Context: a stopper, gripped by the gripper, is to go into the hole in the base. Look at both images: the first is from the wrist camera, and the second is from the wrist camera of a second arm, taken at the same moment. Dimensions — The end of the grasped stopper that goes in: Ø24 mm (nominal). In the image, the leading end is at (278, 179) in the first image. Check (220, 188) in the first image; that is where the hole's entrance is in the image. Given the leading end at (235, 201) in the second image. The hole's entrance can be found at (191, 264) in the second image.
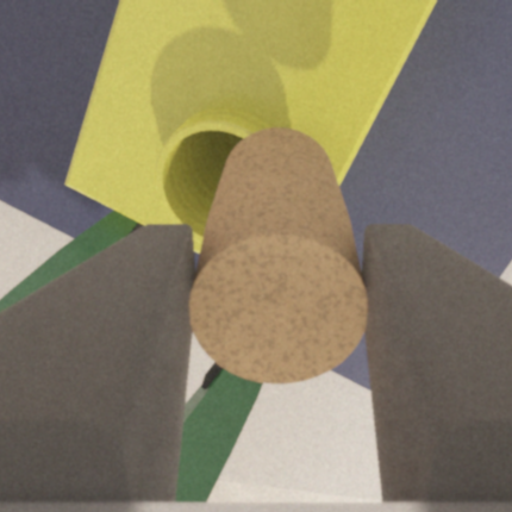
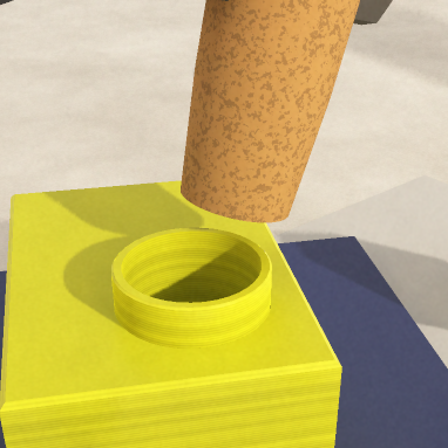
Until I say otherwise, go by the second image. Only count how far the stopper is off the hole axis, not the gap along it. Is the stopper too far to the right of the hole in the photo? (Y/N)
Y
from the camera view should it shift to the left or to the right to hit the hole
to the left
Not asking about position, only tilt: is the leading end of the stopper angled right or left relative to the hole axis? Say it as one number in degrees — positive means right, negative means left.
-13
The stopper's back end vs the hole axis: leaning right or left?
Right
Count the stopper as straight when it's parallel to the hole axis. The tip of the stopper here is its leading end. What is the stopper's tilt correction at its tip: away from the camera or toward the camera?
The tip needs 8° away from the camera.
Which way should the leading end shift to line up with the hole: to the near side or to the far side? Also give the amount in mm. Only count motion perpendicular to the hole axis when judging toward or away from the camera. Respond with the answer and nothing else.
13 mm to the near side
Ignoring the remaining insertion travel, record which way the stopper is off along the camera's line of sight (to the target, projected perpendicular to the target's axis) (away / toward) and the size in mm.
Away, 13 mm
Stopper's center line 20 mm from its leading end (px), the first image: (278, 230)
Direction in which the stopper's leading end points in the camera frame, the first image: [0.00, -0.53, 0.85]
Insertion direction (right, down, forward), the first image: [0.26, -0.50, 0.82]
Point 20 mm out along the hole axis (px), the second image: (188, 157)
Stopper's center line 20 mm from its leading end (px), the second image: (260, 93)
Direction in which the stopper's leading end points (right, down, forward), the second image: [-0.22, 0.89, 0.40]
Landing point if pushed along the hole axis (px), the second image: (234, 229)
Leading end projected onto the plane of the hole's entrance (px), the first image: (286, 166)
